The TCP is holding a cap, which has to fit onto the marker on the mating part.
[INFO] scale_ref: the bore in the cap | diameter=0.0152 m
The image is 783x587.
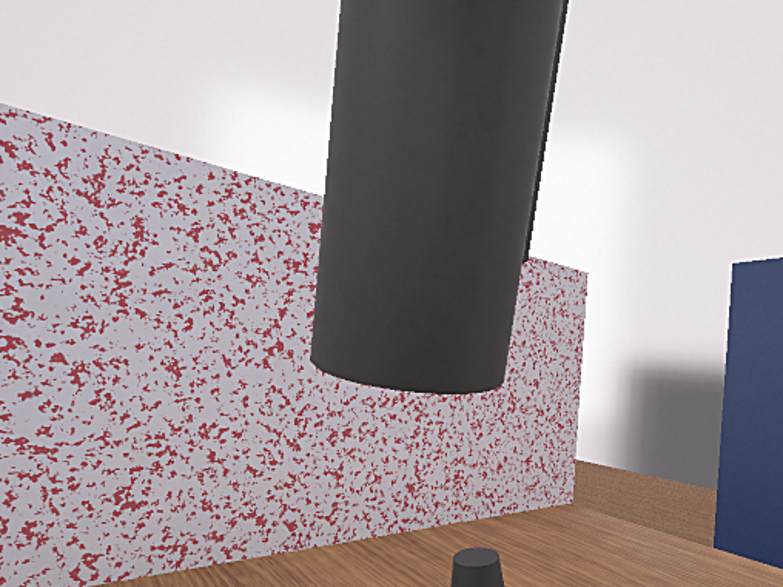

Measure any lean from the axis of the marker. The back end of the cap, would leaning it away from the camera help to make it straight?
Yes
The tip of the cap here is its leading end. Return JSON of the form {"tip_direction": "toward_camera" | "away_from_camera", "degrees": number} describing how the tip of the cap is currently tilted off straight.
{"tip_direction": "away_from_camera", "degrees": 8}
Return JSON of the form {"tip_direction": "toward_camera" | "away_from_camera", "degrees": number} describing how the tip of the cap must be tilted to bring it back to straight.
{"tip_direction": "toward_camera", "degrees": 8}
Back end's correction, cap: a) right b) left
b
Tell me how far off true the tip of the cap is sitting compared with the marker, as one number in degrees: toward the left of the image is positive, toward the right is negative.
10°
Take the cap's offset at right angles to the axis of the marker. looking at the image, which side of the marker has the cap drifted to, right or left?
left
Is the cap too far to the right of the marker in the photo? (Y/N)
N
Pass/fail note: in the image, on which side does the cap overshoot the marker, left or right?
Left
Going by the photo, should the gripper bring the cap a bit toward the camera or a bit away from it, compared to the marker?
A bit toward the camera, 1.4 mm.
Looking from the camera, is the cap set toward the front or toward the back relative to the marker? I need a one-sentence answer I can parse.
It is set toward the back.
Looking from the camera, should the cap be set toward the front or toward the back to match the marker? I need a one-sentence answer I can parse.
It should be set toward the front.
